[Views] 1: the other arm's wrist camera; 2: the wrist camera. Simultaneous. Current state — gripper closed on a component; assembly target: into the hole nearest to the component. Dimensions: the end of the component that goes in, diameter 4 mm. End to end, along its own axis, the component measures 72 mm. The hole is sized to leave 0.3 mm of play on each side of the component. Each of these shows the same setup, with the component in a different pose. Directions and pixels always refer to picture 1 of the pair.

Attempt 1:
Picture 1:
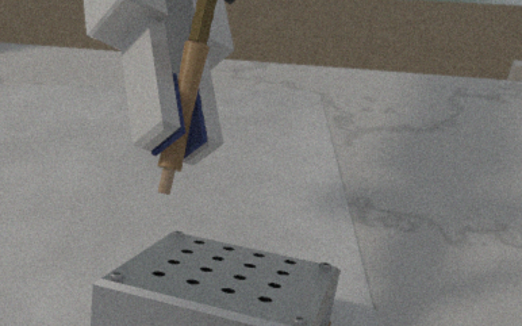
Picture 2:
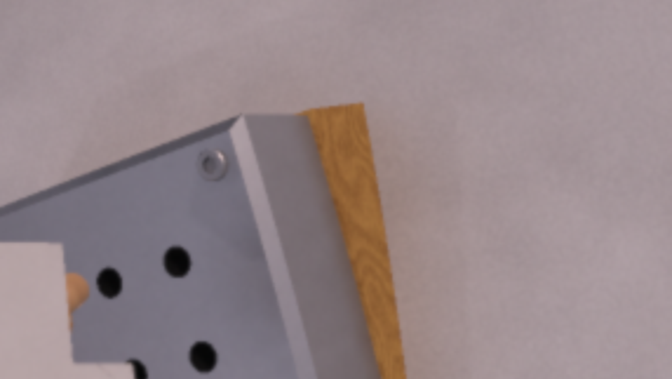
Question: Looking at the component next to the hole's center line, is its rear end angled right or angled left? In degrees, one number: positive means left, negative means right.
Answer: -7
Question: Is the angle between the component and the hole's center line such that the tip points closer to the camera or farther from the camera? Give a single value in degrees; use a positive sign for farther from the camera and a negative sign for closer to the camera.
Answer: -17
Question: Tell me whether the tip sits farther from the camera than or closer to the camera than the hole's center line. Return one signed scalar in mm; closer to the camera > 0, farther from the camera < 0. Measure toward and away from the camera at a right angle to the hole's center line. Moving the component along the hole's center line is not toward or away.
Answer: -1.3
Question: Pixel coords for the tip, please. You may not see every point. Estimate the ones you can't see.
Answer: [163, 193]
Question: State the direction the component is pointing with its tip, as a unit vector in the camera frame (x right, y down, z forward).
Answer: [-0.22, 0.97, 0.07]

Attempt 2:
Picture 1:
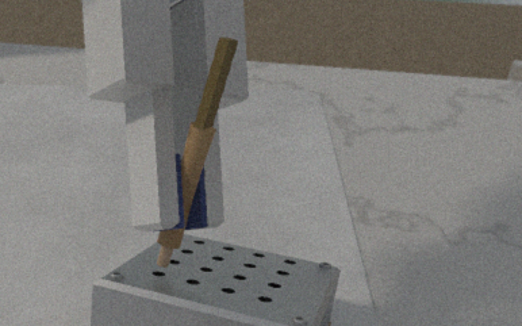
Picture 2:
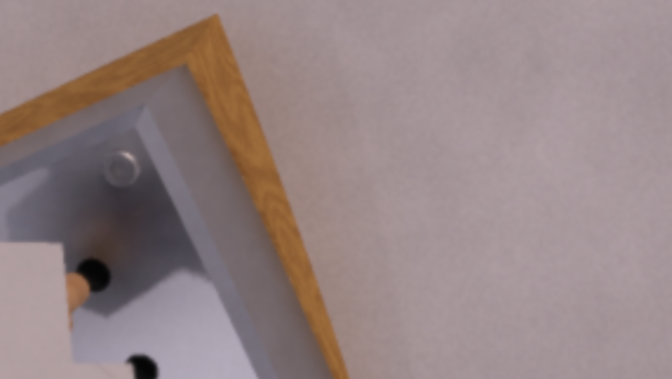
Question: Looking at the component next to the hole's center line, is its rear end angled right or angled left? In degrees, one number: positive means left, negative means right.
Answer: -10
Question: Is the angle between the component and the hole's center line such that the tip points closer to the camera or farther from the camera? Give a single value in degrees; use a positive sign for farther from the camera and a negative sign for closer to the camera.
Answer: 6
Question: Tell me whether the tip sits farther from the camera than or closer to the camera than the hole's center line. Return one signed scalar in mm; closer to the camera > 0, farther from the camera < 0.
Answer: 0.7
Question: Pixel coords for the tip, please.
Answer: [162, 264]
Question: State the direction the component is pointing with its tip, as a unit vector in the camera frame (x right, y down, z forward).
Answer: [-0.27, 0.86, 0.44]

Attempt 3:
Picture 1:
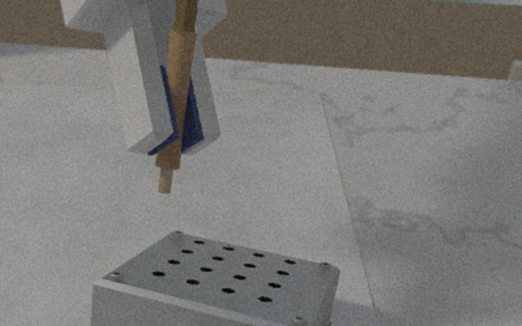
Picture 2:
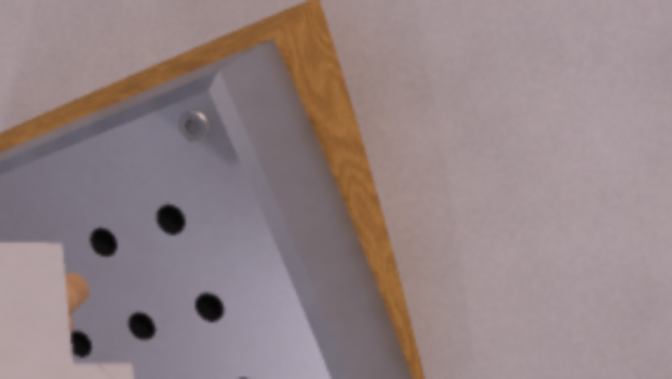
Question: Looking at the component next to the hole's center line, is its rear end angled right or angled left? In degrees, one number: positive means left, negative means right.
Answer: -1
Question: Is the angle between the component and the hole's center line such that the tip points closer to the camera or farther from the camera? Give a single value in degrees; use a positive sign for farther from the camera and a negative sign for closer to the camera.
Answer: -2
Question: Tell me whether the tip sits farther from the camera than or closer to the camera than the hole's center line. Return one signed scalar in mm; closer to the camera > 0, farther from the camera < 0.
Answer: 0.7
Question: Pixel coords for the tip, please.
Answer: [164, 192]
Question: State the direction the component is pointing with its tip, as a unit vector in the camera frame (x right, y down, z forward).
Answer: [-0.13, 0.94, 0.33]

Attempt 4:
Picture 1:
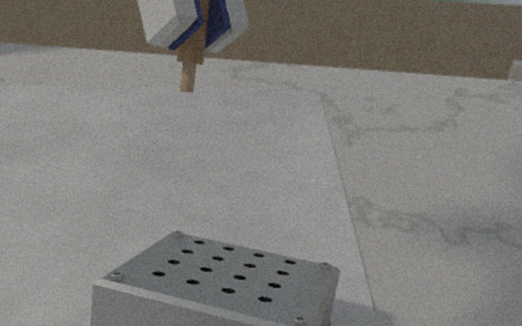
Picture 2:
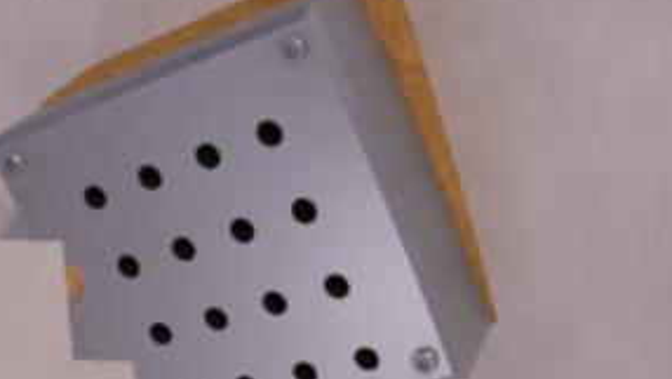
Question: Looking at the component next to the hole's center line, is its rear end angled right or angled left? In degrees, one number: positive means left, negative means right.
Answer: -1
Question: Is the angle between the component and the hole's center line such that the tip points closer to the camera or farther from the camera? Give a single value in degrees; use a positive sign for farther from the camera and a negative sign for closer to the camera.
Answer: -3
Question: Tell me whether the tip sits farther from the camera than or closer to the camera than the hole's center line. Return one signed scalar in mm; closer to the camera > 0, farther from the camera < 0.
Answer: 2.9
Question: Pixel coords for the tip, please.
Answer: [186, 92]
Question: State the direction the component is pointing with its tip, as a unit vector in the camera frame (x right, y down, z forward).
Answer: [-0.12, 0.94, 0.31]

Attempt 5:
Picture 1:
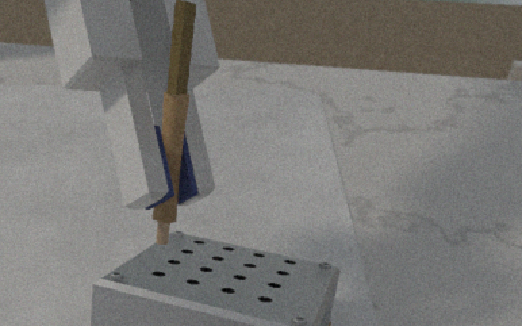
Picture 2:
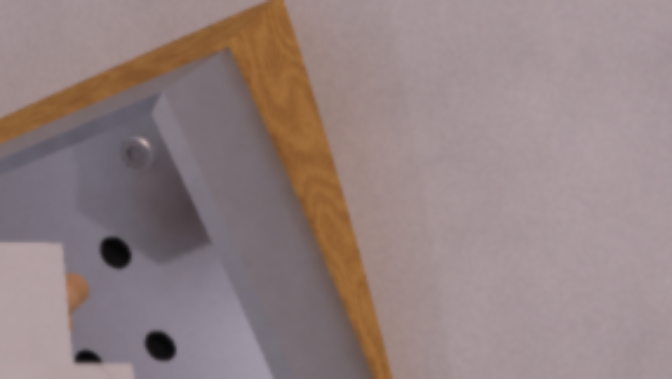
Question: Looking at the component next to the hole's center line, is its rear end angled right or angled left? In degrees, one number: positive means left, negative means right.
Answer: 0
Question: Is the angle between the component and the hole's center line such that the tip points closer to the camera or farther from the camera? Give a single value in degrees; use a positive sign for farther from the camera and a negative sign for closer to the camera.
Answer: 0
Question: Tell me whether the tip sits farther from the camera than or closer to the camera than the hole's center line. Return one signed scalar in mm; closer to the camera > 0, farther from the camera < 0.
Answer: 0.0
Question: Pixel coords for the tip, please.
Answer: [161, 243]
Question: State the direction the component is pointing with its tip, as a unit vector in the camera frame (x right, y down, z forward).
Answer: [-0.10, 0.93, 0.36]

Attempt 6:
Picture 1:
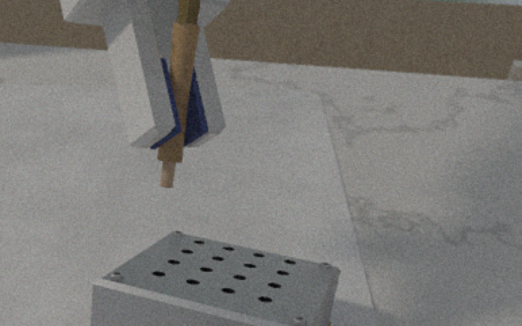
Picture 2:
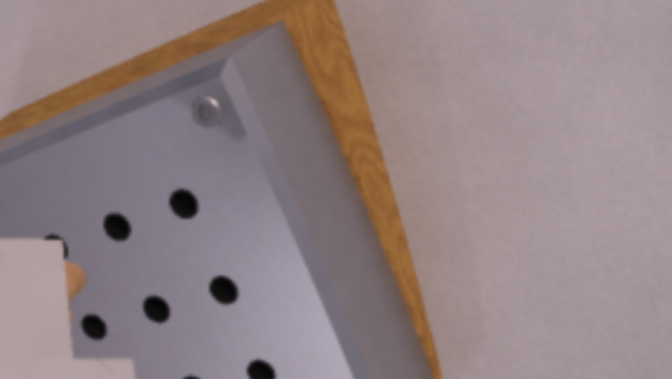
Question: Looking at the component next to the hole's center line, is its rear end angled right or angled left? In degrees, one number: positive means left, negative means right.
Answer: -2
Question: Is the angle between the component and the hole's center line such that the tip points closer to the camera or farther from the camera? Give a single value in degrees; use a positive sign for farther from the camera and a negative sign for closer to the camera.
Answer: -4
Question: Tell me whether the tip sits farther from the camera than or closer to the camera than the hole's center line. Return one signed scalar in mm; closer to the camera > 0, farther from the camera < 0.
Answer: 2.5
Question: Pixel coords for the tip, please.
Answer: [166, 187]
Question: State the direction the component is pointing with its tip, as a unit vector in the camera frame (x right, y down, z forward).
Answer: [-0.13, 0.95, 0.29]
